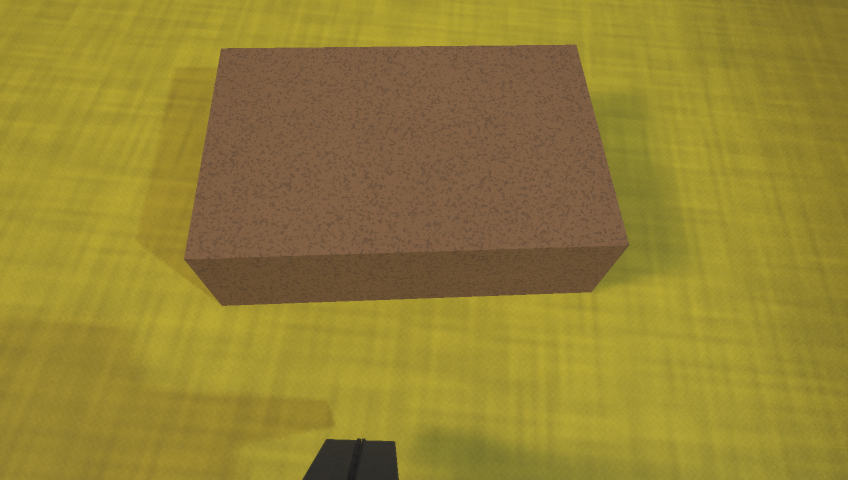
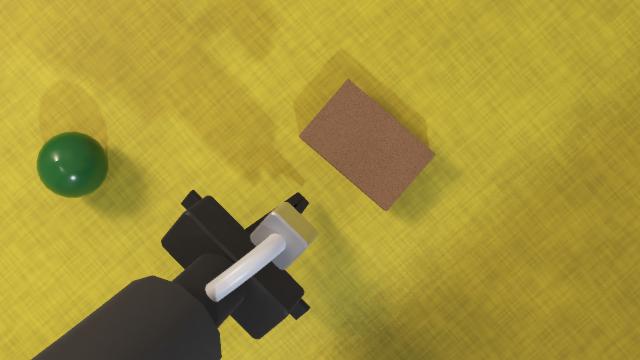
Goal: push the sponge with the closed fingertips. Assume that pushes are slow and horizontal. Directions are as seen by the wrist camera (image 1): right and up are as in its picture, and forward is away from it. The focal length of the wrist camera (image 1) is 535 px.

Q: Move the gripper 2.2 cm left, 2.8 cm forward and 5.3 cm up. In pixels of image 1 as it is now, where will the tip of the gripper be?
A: (291, 216)

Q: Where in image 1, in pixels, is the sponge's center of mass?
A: (406, 170)

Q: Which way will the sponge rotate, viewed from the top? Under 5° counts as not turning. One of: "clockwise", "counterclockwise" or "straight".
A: clockwise

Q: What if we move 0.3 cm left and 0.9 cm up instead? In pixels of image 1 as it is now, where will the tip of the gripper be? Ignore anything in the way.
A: (347, 406)
